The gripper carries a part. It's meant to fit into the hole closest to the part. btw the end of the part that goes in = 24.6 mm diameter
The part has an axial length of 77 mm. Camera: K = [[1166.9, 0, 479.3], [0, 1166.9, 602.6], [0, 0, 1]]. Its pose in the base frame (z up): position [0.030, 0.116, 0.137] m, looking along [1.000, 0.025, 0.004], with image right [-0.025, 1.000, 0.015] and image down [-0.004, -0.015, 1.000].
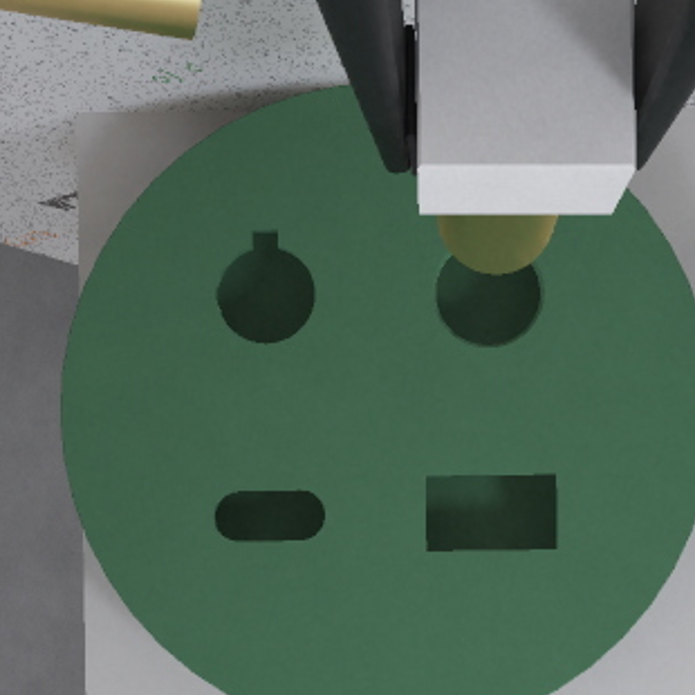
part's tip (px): (495, 214)
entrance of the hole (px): (488, 291)
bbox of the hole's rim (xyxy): [435, 239, 540, 343]
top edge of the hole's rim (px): (488, 238)
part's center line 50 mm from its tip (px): (512, 126)
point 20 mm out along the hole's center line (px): (489, 270)
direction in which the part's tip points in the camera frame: [-0.04, -0.04, 1.00]
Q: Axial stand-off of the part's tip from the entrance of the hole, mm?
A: Unclear when looking along the axis: about 43 to 76 mm. A look from the side would help.
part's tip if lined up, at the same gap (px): (493, 208)
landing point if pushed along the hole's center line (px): (490, 296)
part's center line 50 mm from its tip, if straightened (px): (502, 115)
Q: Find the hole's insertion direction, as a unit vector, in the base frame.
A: [1.00, 0.02, 0.00]
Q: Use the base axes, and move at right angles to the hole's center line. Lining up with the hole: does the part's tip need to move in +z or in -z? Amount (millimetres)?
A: -z, 1.3 mm
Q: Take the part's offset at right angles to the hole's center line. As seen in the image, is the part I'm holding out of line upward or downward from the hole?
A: downward
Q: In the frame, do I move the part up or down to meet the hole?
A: up
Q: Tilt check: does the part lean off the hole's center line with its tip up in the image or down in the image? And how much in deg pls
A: up, 2 deg
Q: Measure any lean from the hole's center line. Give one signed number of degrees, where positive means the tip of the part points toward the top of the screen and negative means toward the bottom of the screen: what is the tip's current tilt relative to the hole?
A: 2
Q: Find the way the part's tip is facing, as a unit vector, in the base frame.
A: [1.00, -0.02, -0.04]
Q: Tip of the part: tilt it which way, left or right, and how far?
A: 2° to the right
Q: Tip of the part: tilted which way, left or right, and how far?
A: 2° to the left
